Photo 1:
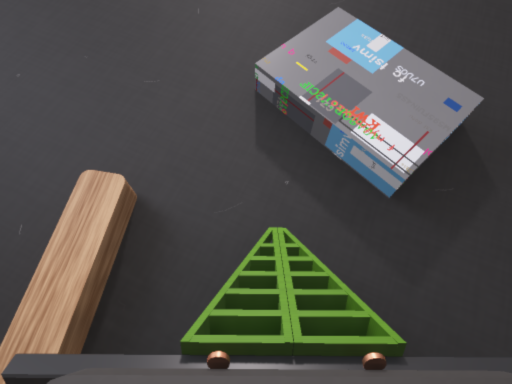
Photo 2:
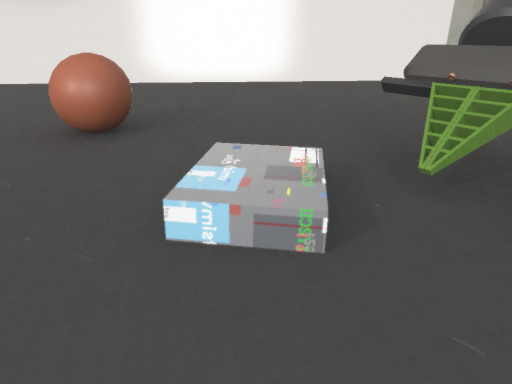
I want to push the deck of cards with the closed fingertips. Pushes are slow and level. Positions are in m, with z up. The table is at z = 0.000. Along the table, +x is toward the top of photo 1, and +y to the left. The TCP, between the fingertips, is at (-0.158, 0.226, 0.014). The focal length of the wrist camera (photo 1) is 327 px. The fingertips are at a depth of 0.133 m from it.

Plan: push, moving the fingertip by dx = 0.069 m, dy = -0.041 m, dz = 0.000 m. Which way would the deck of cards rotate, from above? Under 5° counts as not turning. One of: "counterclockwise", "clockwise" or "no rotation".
no rotation

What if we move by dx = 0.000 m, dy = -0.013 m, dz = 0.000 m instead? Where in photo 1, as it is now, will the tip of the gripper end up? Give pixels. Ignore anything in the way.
(307, 232)
